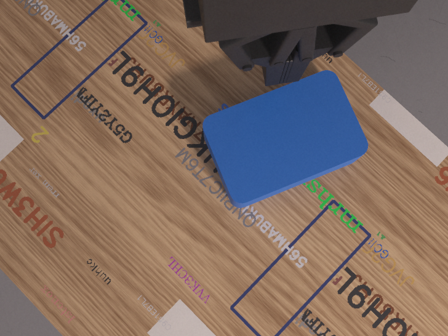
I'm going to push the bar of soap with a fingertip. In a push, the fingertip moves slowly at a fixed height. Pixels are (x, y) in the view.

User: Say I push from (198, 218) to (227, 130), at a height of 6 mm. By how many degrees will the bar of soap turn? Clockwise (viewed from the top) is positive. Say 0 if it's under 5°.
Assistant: 29
